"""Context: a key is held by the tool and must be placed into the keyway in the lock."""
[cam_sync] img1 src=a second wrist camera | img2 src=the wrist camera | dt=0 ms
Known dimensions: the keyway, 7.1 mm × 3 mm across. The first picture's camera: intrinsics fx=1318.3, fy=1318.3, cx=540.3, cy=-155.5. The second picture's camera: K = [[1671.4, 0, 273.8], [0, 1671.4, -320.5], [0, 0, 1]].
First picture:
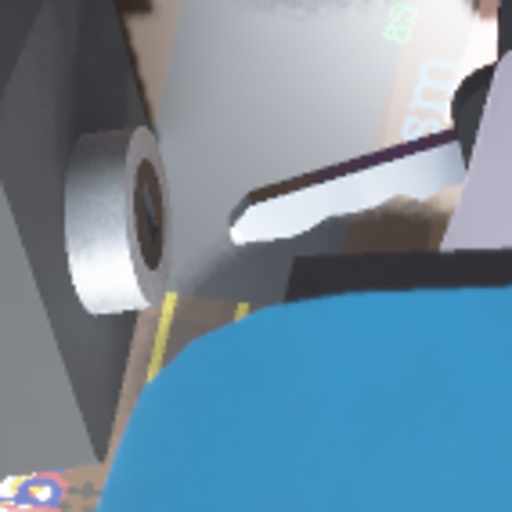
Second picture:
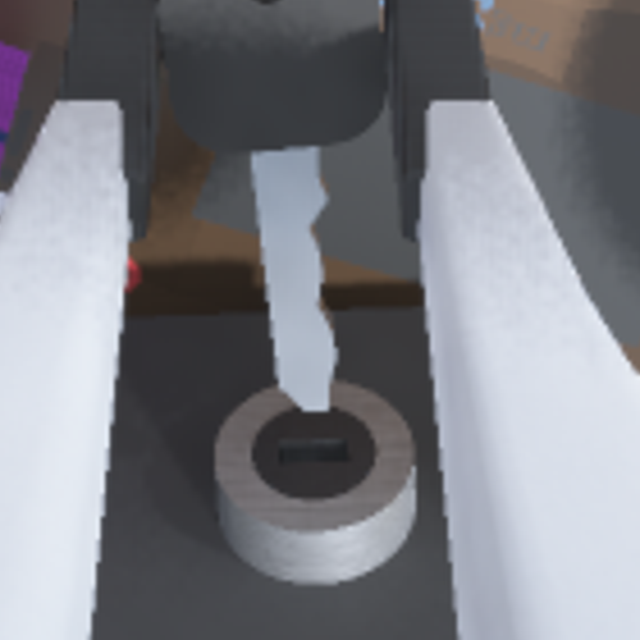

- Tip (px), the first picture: (231, 229)
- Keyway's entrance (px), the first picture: (149, 214)
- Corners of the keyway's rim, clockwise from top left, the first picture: (144, 182), (157, 229), (154, 246), (140, 199)
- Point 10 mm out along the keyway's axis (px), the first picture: (234, 201)
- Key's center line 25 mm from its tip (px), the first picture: (440, 163)
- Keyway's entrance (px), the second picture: (313, 451)
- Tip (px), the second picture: (317, 403)
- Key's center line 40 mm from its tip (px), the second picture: (271, 18)
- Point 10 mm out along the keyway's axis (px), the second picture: (310, 372)
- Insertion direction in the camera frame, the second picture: [0.04, 0.94, 0.33]
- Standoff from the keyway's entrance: 10 mm
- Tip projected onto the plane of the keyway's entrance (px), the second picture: (320, 482)
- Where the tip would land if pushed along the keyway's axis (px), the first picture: (144, 242)
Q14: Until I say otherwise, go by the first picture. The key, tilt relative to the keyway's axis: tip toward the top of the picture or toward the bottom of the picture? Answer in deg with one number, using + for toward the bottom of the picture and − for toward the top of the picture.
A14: 9
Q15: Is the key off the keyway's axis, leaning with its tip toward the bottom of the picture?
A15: Yes
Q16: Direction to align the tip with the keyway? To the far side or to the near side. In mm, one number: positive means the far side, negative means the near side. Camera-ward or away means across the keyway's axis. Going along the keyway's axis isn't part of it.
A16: 3
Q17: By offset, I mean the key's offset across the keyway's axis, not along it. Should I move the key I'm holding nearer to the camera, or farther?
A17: I should move it farther.
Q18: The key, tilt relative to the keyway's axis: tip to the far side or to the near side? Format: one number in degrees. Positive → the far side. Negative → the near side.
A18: -5
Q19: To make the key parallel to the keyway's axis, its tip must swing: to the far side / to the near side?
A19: Far side
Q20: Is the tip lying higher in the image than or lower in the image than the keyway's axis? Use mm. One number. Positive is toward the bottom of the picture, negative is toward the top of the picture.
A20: 3
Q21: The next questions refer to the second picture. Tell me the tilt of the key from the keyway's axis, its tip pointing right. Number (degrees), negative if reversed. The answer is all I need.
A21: 4
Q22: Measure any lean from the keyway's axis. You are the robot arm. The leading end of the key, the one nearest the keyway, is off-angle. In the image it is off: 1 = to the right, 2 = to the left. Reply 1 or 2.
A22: 1
